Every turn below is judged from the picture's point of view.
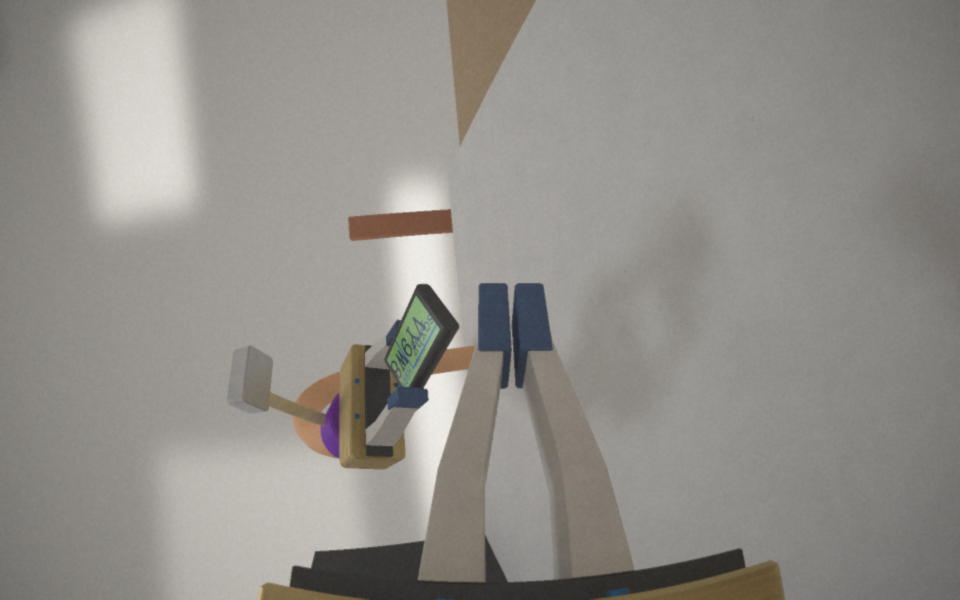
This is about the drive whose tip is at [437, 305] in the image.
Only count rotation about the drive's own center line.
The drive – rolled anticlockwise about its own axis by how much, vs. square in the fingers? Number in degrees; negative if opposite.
25
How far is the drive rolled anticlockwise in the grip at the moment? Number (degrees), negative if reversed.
25
